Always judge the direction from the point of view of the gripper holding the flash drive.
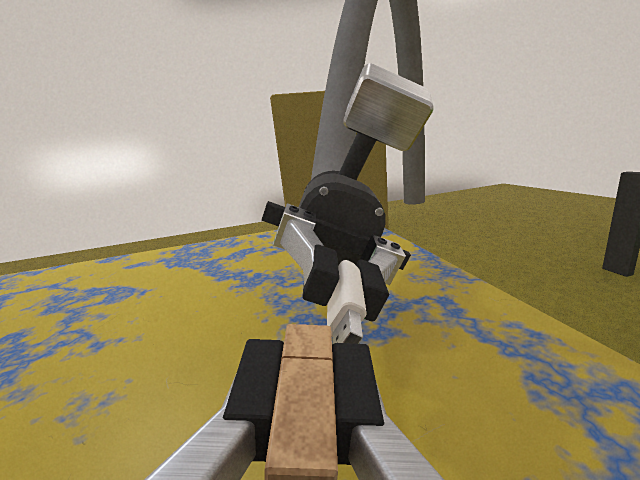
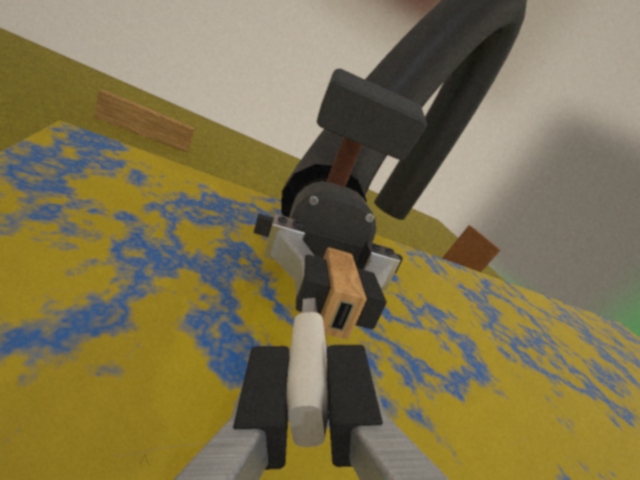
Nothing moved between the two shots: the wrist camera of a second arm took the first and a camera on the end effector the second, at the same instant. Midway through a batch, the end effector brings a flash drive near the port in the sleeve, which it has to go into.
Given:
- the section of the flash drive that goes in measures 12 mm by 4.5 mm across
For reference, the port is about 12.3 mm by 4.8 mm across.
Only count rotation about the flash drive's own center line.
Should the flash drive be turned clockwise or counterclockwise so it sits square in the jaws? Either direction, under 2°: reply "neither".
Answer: clockwise
